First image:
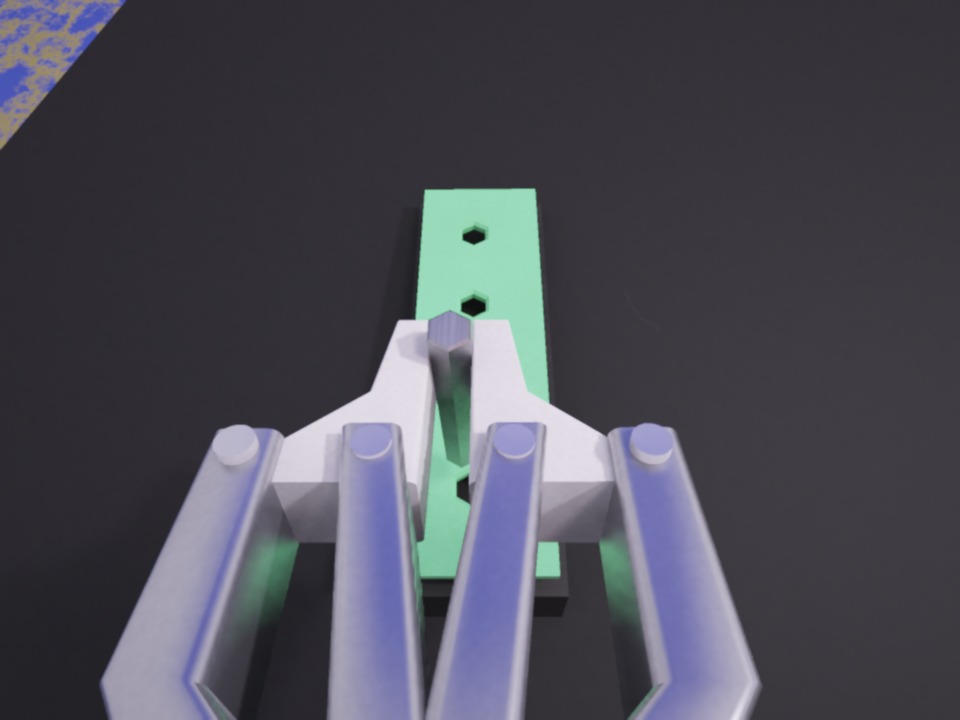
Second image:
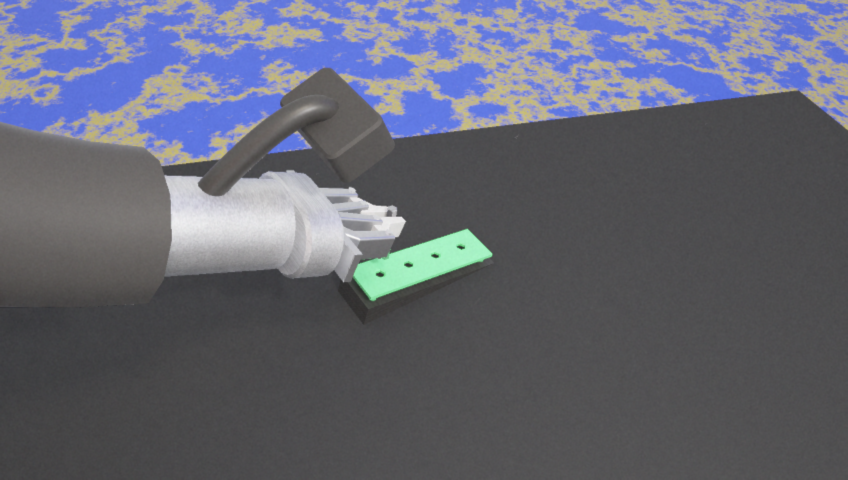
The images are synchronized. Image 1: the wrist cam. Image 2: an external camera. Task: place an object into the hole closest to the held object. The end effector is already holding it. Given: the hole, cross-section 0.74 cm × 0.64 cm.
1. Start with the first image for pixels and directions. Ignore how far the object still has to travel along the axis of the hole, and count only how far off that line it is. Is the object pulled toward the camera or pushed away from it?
pushed

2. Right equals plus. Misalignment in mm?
-1 mm

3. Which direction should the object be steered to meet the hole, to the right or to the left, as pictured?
It should be steered to the right.

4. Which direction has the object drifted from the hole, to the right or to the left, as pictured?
It has drifted to the left.
